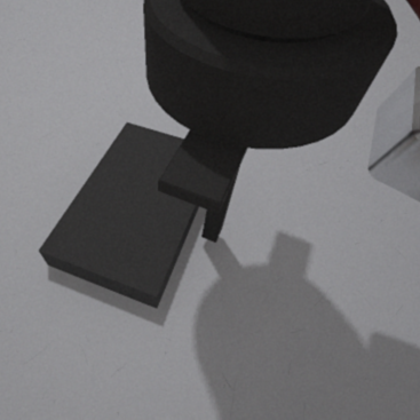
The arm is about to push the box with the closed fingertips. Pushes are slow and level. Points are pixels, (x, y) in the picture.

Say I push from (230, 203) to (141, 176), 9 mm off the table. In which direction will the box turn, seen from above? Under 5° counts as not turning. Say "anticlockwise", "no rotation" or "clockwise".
anticlockwise
